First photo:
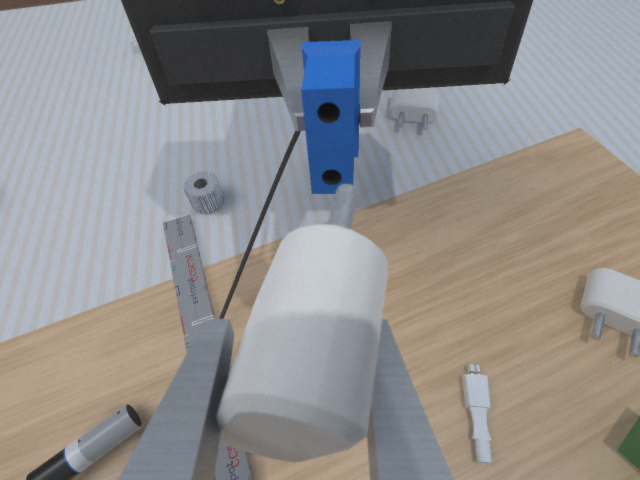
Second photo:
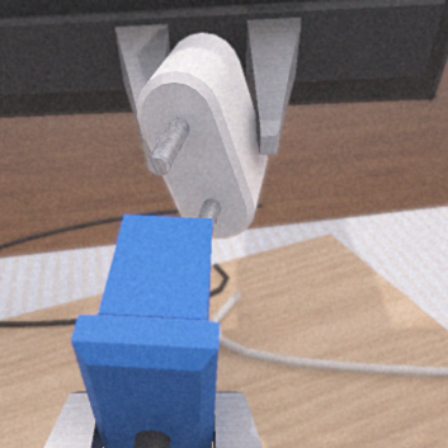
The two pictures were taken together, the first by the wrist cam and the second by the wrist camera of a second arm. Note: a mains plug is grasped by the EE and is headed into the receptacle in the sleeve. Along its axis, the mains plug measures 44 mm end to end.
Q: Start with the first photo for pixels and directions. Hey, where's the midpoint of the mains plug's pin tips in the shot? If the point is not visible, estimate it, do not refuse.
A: (331, 218)

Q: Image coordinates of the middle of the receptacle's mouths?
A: (330, 147)

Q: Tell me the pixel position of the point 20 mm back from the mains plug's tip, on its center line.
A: (310, 299)

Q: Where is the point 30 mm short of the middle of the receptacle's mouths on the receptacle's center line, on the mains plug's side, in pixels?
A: (323, 235)

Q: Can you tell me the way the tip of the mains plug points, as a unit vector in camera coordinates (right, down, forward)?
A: [0.21, -0.77, 0.60]

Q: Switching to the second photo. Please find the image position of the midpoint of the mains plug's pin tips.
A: (178, 210)

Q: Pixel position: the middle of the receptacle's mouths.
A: (172, 296)

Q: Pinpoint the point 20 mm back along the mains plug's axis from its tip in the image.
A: (200, 160)

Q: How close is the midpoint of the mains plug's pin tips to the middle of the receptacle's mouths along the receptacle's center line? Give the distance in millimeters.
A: 23.6 mm

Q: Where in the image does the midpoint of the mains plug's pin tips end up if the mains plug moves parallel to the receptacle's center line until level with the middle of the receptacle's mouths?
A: (164, 302)

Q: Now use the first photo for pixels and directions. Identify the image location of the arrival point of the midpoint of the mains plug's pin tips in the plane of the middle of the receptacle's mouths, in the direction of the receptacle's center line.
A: (335, 152)

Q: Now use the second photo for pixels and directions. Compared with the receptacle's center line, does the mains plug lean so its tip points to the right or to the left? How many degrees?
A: left, 9°

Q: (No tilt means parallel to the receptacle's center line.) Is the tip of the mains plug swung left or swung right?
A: It's swung left.

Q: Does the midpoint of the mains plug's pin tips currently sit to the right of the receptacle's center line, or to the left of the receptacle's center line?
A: left

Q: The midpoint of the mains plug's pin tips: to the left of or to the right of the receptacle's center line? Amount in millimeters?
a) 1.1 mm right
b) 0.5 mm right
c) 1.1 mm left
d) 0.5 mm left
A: c

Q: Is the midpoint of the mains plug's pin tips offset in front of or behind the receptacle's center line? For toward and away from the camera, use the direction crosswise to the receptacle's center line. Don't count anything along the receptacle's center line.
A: behind

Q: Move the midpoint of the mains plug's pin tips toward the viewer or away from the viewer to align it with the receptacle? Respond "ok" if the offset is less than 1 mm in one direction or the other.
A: toward

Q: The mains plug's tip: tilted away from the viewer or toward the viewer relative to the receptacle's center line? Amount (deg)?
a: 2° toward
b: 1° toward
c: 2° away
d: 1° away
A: a

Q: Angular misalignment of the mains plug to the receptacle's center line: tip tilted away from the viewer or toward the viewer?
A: toward

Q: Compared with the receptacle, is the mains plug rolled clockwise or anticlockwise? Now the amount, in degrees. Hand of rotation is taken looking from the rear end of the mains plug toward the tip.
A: clockwise, 23°

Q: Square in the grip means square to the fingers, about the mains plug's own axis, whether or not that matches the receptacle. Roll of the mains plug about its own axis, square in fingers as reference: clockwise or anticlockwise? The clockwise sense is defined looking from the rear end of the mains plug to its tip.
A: clockwise

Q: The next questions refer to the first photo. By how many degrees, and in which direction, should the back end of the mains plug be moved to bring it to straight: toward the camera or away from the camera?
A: 4°, toward the camera

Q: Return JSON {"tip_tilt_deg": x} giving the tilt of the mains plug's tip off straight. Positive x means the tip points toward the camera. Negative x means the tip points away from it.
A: {"tip_tilt_deg": 4}
